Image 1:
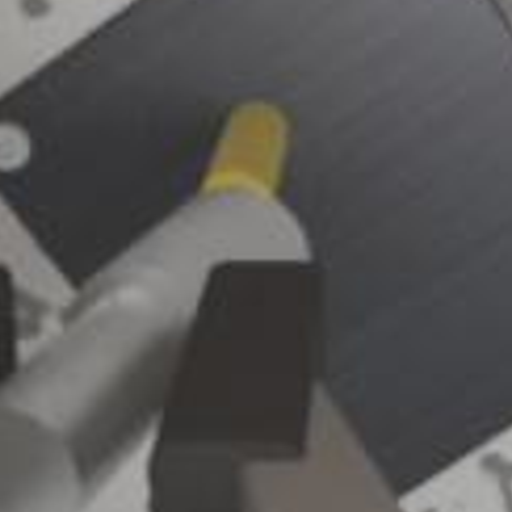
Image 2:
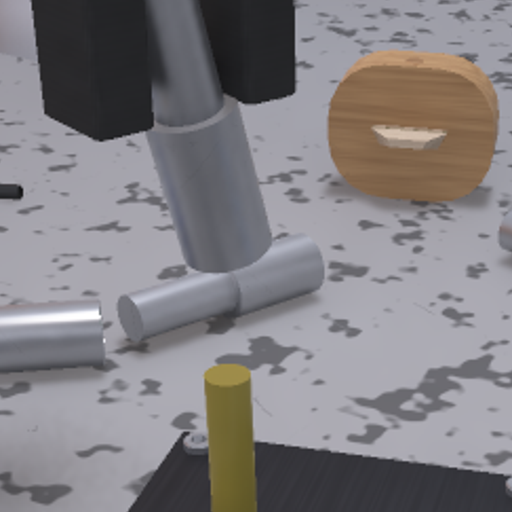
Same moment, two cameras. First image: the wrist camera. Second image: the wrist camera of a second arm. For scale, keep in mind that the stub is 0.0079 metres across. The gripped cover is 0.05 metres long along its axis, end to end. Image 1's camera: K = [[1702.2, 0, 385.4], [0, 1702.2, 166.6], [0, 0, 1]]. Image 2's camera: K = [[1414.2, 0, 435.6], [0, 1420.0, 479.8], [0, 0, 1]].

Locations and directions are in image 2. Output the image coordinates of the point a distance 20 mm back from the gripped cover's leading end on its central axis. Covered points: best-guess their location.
[197, 136]

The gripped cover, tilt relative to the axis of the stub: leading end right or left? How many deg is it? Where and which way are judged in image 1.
13° right

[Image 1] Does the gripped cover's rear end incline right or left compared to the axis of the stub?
Left

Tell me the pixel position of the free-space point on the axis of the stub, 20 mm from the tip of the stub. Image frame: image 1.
[217, 262]

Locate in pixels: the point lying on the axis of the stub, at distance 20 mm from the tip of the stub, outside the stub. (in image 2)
[221, 263]

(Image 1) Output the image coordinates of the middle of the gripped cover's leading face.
[238, 256]

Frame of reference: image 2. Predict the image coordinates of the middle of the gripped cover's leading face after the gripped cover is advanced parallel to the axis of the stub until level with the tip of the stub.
[234, 368]

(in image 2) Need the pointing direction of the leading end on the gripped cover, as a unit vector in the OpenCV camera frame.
[0.14, 0.73, 0.67]

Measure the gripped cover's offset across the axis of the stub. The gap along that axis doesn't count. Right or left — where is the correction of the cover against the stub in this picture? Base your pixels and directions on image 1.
Left

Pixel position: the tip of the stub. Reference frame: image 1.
[234, 205]

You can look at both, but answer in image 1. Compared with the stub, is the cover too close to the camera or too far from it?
Too close

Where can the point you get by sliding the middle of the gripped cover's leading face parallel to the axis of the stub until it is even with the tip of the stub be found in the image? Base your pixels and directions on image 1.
[255, 195]

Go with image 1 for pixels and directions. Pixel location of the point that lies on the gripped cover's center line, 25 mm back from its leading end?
[141, 349]

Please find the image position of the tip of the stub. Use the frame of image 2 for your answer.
[227, 374]

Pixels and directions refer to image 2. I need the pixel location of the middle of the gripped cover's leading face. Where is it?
[228, 248]

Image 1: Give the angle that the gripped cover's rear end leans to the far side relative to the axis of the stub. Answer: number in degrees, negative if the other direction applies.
+5

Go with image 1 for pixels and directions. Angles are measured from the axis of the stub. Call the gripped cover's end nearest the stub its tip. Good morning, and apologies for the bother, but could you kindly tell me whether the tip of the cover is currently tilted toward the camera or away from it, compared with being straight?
Toward
